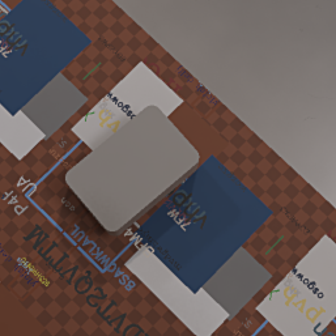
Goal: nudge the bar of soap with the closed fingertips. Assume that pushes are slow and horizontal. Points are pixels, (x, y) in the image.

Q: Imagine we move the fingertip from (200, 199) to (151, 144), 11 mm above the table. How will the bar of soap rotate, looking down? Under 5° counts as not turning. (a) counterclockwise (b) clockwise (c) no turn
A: a
